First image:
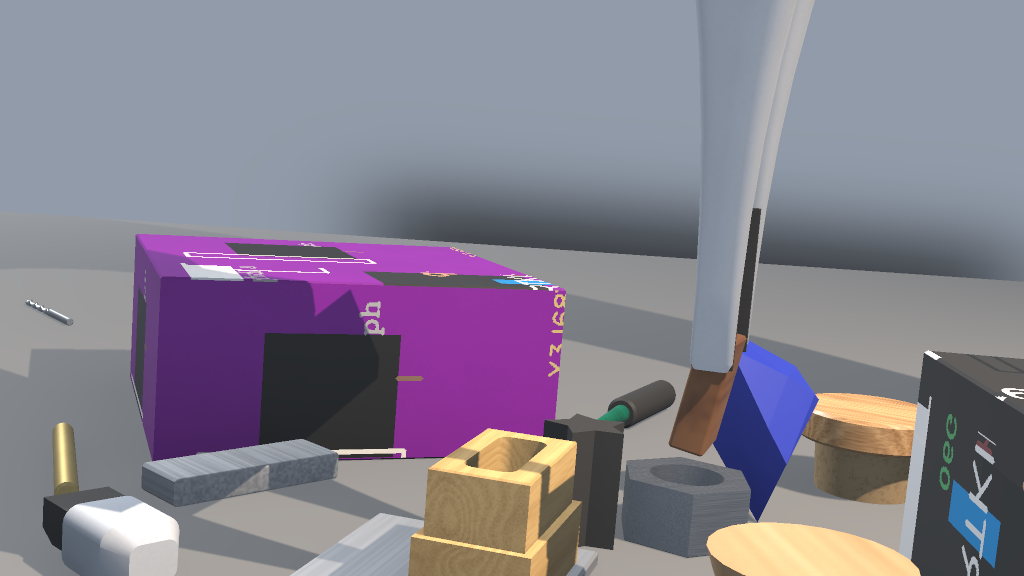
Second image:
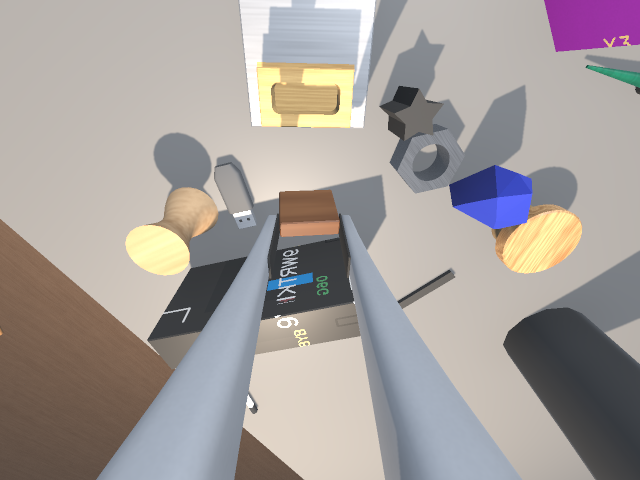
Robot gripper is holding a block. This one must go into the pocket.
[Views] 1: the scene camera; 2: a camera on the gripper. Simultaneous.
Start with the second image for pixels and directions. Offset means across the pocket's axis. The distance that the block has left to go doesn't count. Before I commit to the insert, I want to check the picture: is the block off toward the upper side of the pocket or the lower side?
It's off toward the lower side in the picture.
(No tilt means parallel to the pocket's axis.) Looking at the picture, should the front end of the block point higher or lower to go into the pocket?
lower
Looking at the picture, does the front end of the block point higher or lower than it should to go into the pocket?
higher
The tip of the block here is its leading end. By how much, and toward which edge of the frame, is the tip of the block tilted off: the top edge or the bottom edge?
10° toward the top edge
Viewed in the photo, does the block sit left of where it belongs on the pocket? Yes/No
Yes
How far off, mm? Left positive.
1.1 mm
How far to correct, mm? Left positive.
-1.1 mm
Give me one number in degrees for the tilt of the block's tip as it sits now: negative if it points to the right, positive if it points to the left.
+5°
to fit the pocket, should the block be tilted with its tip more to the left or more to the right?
right
